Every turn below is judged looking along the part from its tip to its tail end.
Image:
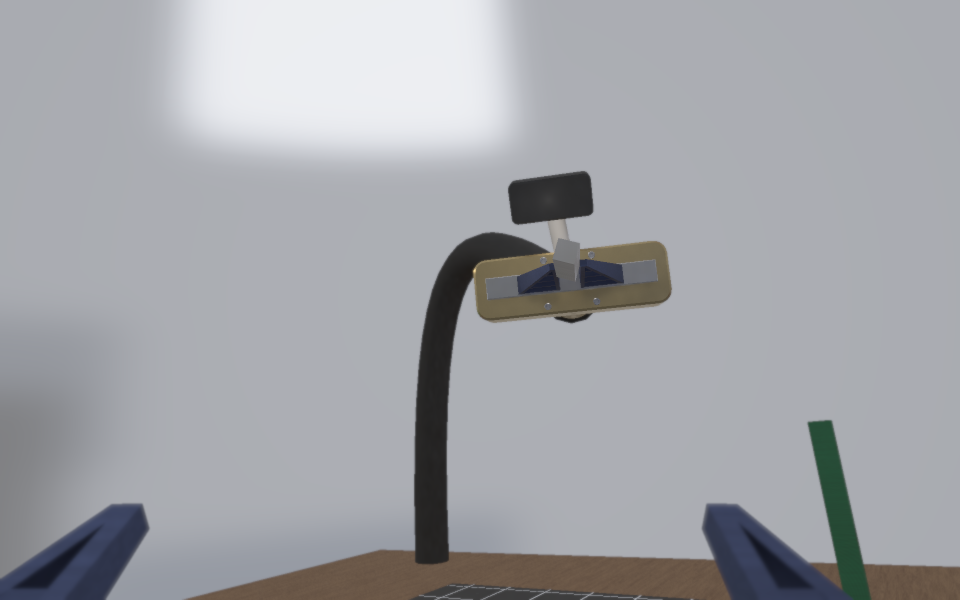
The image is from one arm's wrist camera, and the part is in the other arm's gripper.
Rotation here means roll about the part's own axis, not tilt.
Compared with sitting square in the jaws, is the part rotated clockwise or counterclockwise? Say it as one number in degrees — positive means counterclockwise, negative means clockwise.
-21
